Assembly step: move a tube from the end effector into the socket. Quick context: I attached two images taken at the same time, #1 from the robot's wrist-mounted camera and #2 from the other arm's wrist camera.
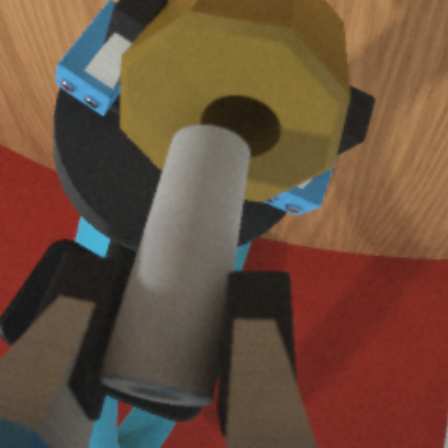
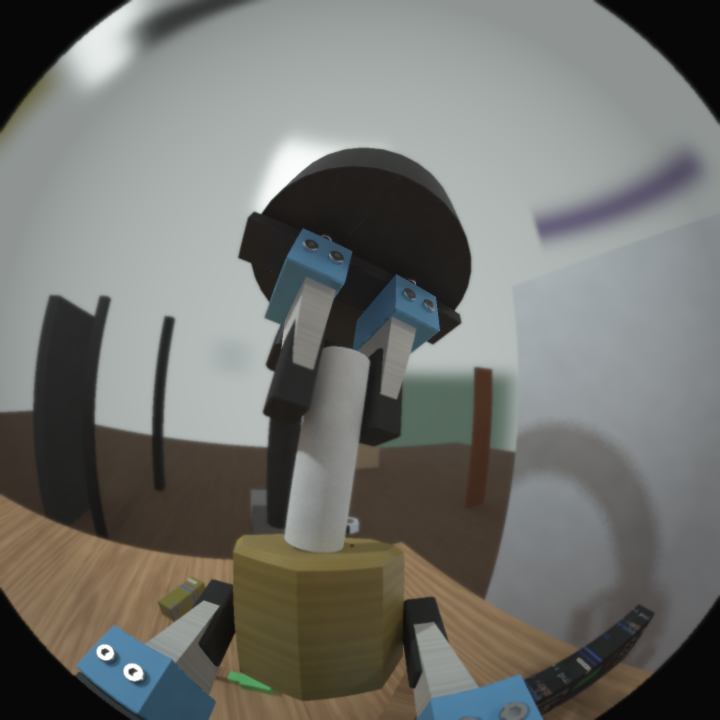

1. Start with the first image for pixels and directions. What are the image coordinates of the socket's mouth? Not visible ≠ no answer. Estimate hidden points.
[240, 127]

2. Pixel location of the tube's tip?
[210, 149]

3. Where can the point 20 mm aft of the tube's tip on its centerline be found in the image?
[191, 235]

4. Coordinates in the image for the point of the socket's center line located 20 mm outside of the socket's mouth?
[219, 197]

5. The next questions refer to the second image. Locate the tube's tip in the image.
[313, 541]

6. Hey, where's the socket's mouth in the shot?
[326, 544]

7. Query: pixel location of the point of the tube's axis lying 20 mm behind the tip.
[324, 467]

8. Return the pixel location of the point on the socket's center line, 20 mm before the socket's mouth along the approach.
[328, 476]

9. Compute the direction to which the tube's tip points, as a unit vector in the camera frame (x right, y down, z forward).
[-0.14, 0.93, -0.35]

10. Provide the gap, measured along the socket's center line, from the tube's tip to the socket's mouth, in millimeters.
1.7

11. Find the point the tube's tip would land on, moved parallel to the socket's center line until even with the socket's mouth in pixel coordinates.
[313, 548]

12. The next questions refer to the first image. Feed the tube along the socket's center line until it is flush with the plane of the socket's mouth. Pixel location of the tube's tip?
[212, 144]

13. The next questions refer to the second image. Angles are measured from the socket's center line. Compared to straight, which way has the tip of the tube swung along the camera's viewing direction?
Away from the camera

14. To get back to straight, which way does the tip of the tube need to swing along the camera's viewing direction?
Toward the camera

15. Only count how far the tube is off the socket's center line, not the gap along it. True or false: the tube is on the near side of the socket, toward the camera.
True

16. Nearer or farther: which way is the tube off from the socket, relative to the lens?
Nearer

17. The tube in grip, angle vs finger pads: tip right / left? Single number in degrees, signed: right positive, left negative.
+4.3

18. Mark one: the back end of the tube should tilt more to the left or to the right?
left

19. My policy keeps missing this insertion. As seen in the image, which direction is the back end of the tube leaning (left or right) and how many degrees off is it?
Right, 6.3 degrees
